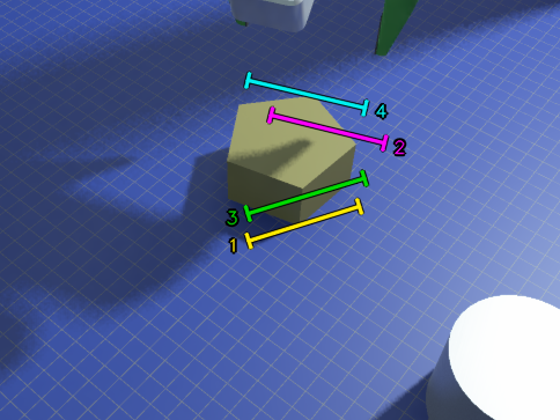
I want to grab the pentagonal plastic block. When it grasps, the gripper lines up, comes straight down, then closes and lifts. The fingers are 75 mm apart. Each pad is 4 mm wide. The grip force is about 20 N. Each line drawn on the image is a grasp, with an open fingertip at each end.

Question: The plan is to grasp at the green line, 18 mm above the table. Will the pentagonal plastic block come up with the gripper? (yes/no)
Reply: no
